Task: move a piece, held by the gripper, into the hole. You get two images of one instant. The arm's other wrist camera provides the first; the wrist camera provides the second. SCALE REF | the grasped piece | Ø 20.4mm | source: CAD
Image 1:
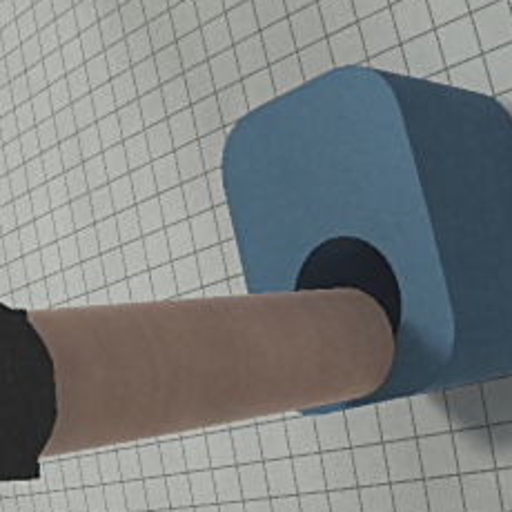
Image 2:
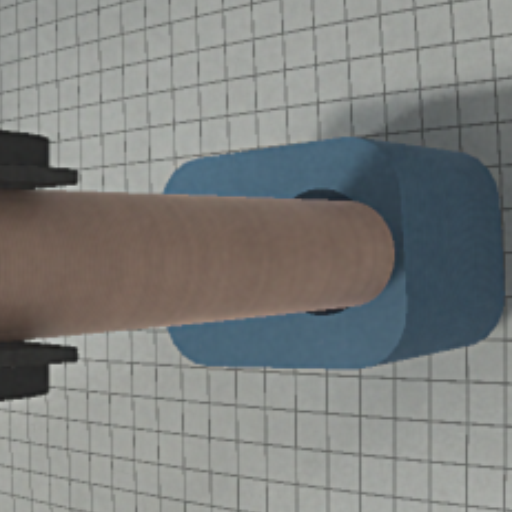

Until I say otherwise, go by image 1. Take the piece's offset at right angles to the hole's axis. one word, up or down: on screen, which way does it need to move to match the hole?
up
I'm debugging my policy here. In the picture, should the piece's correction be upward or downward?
Upward
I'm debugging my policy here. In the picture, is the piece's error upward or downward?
Downward
